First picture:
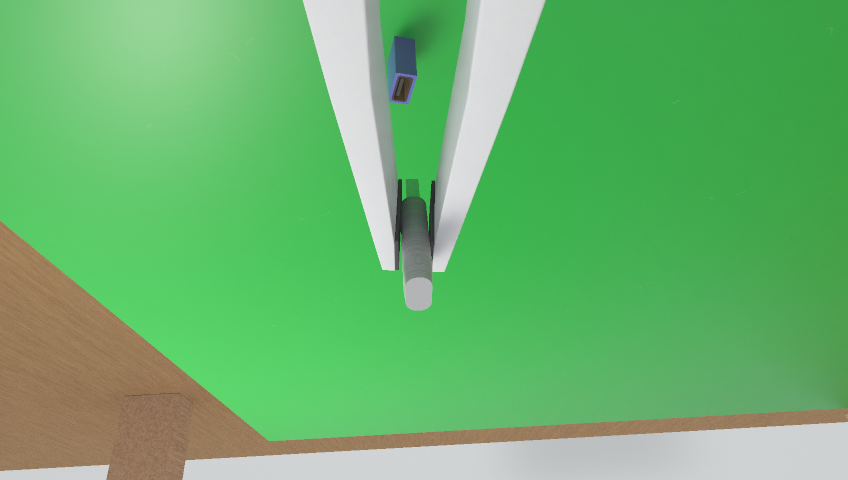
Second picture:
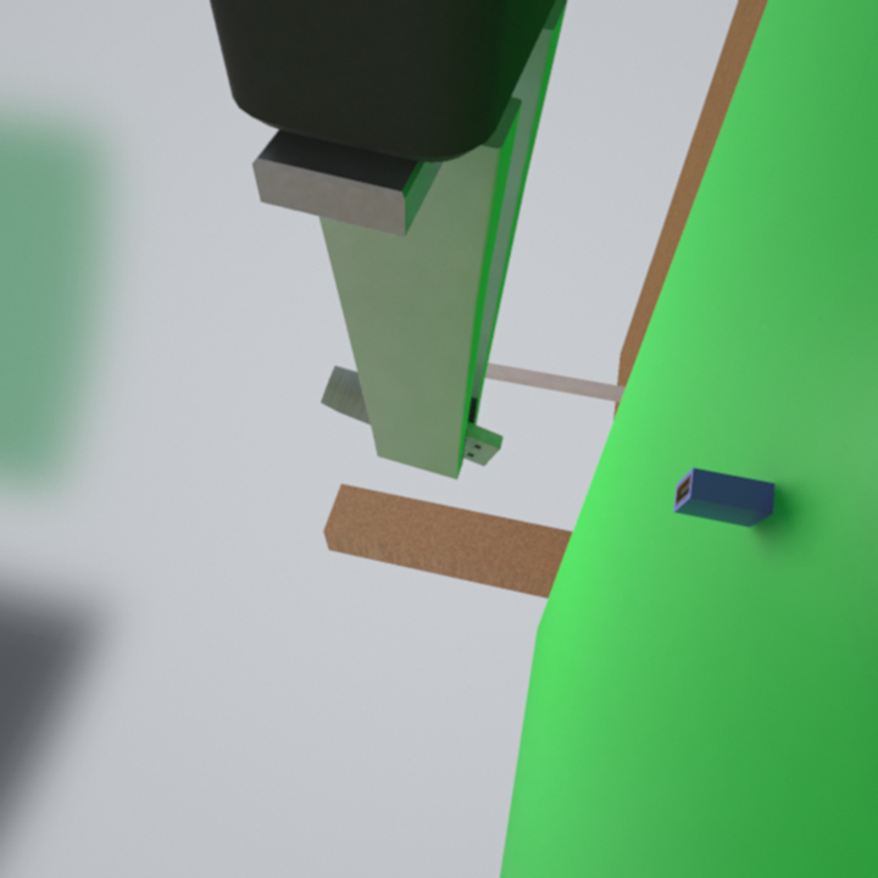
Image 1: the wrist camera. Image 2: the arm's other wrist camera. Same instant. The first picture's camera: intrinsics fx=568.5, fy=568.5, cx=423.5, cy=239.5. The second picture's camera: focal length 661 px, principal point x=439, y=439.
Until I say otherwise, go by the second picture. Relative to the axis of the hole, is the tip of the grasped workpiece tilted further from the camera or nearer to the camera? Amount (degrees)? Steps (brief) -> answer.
If it were straight, the grasped workpiece would be seen about 92° from end-on
It's seen about 76° from end-on
Its tail end leans 92 - 76 = 16° nearer to the camera, so its tip points further from the camera
Answer: Further, 16 degrees
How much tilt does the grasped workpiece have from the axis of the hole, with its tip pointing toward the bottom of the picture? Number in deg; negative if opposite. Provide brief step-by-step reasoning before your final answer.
Tip at x=493, y=451
50 mm back along its center line: x=328, y=384
If it were straight, that would be at x=326, y=419
The difference has a component of 32.8 px toward the top of the picture
At about 3.52 px/mm, that's 32.8 / 3.52 = 9.3 mm
Its tail end leans asin(9.3 / 50) = 11° that way, so its tip points toward the bottom of the picture
Answer: 11
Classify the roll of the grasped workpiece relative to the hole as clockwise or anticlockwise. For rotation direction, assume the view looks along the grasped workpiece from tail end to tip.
Anticlockwise
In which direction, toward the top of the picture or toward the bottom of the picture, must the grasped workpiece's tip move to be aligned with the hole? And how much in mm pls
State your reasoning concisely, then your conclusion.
Tip at x=493, y=451, hole at x=683, y=490
Gap along the axis ≈ 53.8 mm
Pushed straight in, it lands at x=686, y=489
Its miss has a component of 2.1 px toward the top of the picture
Scale that way ≈ 3.6 px/mm
Offset = 2.1 / 3.6 = 0.6 mm
Answer: Down, 0.6 mm
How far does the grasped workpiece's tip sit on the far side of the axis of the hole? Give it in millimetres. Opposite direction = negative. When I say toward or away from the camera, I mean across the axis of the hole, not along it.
-3.8
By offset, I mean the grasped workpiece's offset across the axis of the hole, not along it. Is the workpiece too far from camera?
No
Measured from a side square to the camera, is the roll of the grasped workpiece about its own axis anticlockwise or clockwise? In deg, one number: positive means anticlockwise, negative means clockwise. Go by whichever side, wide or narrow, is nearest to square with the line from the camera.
33
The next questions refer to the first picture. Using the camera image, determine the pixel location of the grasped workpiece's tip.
x=411, y=192
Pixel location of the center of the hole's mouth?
x=402, y=89
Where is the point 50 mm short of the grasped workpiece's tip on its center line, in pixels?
x=418, y=293
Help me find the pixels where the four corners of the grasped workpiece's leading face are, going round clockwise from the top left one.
x=405, y=178, x=418, y=178, x=418, y=206, x=405, y=206
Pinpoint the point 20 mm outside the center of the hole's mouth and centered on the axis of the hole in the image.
x=404, y=126
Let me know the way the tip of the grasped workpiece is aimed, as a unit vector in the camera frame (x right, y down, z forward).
[-0.06, -0.64, 0.77]
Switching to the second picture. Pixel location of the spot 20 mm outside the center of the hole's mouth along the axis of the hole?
x=611, y=476
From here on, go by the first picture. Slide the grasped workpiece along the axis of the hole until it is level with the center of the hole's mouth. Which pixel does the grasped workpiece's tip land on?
x=406, y=82
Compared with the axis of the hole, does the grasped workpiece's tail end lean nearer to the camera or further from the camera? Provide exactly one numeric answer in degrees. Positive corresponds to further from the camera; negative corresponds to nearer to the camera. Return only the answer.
-20
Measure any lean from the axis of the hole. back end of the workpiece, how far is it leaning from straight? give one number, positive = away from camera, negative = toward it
-20°
